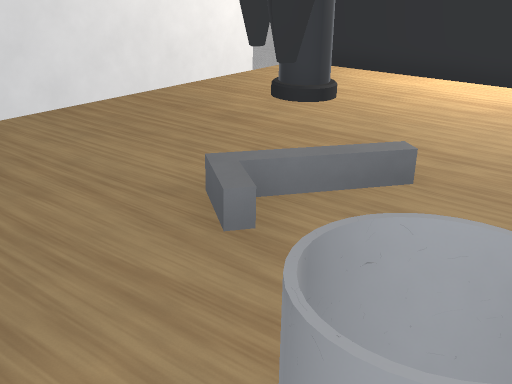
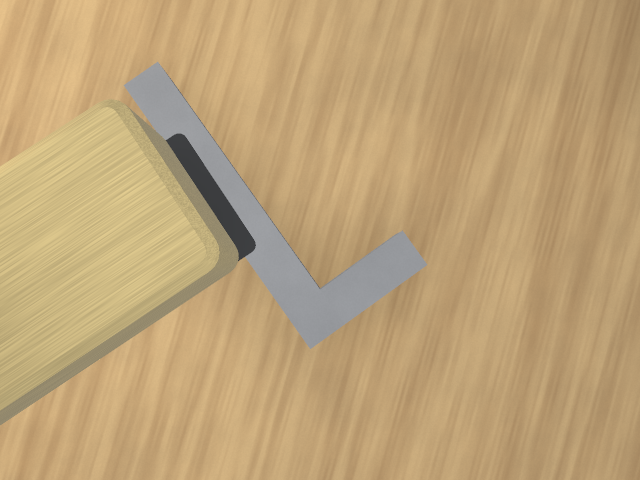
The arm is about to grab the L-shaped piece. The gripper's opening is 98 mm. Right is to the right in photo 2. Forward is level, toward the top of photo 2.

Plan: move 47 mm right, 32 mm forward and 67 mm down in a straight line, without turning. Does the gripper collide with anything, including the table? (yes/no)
no
